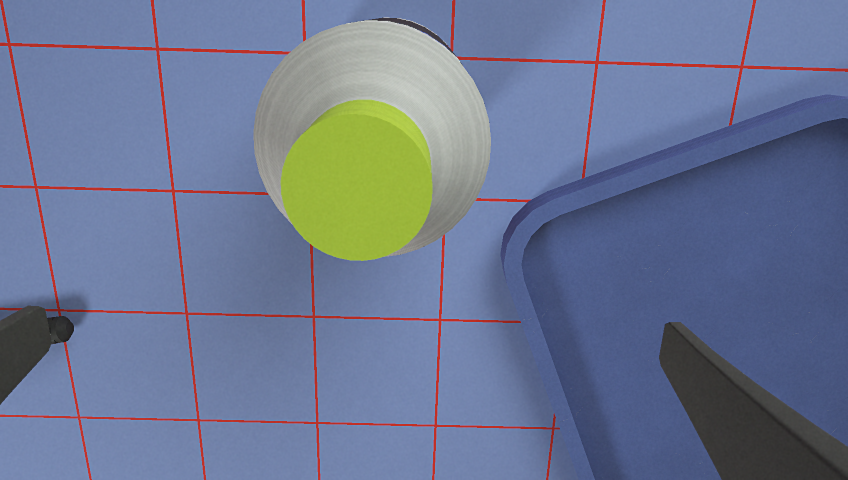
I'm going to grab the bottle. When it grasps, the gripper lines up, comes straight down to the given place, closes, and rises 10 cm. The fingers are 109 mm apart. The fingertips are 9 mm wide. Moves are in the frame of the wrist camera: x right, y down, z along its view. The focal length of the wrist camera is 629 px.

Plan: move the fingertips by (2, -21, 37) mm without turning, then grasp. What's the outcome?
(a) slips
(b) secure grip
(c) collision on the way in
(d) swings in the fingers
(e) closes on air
a

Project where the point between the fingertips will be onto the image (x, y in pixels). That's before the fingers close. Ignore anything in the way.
(380, 220)
